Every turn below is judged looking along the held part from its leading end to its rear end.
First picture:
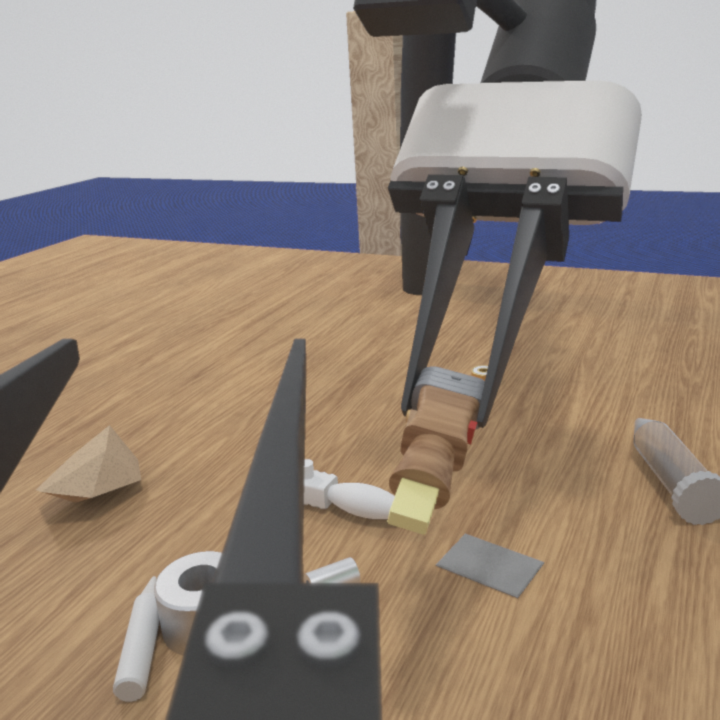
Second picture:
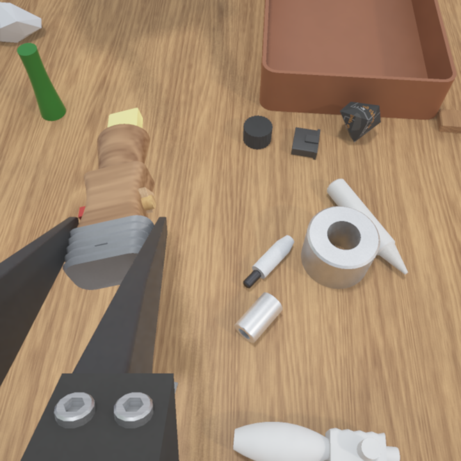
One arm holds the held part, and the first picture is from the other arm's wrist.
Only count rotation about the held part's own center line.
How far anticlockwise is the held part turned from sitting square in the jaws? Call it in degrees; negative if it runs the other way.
-13
